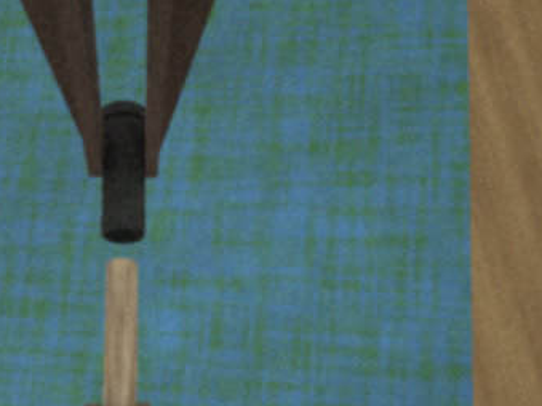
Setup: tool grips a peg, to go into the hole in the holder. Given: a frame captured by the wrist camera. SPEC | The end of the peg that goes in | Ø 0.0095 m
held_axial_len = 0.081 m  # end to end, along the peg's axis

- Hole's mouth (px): [122, 236]
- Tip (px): [122, 265]
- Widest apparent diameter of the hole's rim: 36 px
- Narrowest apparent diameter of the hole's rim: 14 px
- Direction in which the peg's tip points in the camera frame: [-0.01, -0.92, 0.39]
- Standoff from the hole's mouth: 7.5 mm
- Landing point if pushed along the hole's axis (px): [122, 242]
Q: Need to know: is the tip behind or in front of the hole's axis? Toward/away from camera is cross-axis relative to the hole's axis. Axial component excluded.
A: Behind
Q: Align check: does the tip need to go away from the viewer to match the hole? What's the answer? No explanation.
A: No
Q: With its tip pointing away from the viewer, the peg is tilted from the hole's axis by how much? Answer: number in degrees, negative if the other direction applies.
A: 7
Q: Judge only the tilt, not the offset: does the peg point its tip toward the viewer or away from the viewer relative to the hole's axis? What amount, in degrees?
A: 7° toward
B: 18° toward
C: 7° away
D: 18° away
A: C
